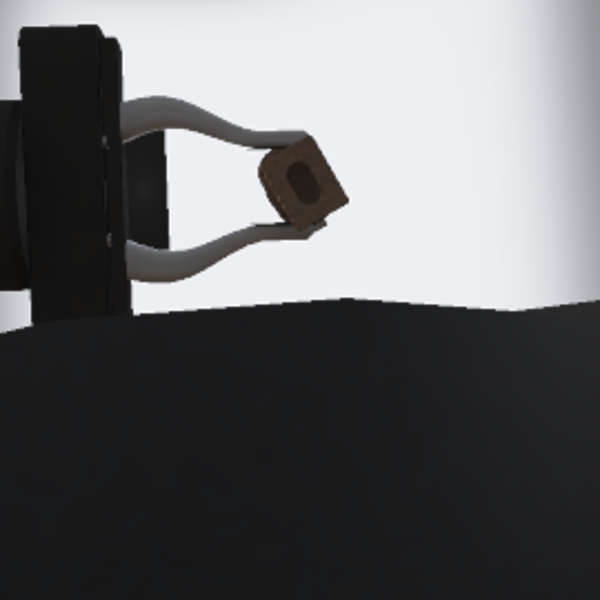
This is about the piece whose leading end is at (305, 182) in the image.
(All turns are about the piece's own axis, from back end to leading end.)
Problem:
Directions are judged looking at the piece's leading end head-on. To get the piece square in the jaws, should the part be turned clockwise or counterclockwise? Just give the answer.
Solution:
clockwise
